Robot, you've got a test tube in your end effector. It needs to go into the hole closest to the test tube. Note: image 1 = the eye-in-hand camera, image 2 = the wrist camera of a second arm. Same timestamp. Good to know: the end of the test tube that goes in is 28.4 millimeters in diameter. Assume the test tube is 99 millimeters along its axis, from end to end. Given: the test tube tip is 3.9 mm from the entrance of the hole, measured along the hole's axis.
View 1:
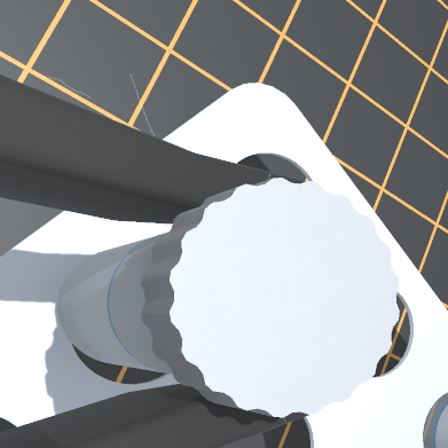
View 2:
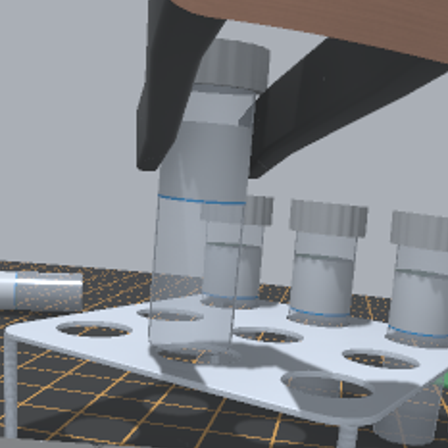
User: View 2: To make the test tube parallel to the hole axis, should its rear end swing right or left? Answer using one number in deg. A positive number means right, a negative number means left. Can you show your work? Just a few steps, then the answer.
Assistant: Tip at (189, 344)
50 mm back along its center line: (202, 196)
If it were straight, that would be at (199, 196)
The difference has a component of 2.4 px right
At about 3.08 px/mm, that's 2.4 / 3.08 = 0.8 mm
Its rear end leans asin(0.8 / 50) = 1° that way, so its tip points left
So: -1
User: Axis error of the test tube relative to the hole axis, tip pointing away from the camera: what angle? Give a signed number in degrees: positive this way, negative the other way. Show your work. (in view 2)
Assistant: If it were straight, the test tube would be seen about 77° from end-on
It's seen about 74° from end-on
Its rear end leans 77 - 74 = 3° toward the camera, so its tip points away from the camera
So: 3
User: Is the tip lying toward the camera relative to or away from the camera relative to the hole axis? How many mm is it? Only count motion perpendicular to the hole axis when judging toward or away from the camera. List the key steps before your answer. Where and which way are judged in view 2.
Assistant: View 2: tip at (189, 344), hole at (198, 352)
View 1: tip at (124, 306), hole at (136, 324)
Let g be the gap along the axis, d the offset away from view 2's camera, and s the offset to the right in view 2
s ≈ -3.4 mm
In view 2 it looks 2.6 mm out along the axis: 0.97 g + 0.24 d = 2.6
In view 1 it looks -2.8 mm out along the axis: 0.3 g + 0.93 d - 0.2 s = -2.8
Solving: g = 3.9 mm, d = -5.0 mm
So: toward, 5.0 mm
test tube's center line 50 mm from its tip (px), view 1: (189, 303)
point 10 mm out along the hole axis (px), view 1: (150, 324)
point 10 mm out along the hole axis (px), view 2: (200, 324)
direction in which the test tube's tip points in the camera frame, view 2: [-0.08, 0.94, 0.33]
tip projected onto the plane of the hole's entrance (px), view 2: (188, 355)
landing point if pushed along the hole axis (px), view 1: (119, 306)
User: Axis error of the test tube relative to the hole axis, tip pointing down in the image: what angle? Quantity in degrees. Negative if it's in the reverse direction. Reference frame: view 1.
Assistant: 0
